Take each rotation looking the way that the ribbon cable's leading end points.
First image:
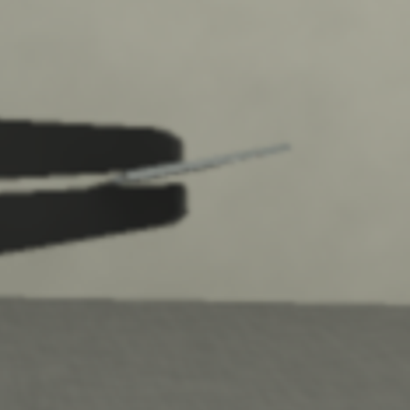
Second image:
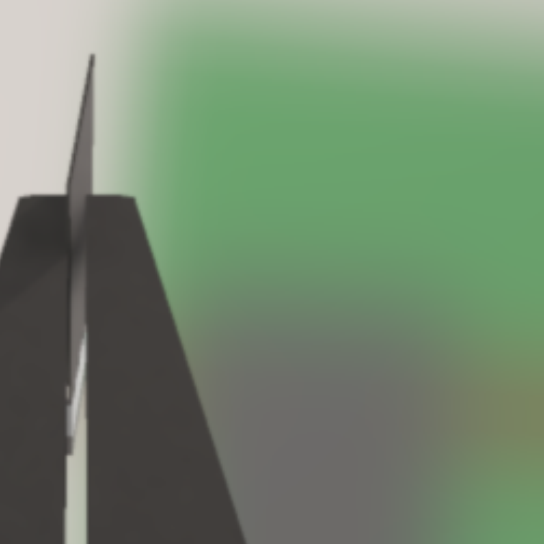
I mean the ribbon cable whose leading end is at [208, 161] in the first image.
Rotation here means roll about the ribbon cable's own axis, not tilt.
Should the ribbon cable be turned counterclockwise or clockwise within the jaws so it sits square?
counterclockwise
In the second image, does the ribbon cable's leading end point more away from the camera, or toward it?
away
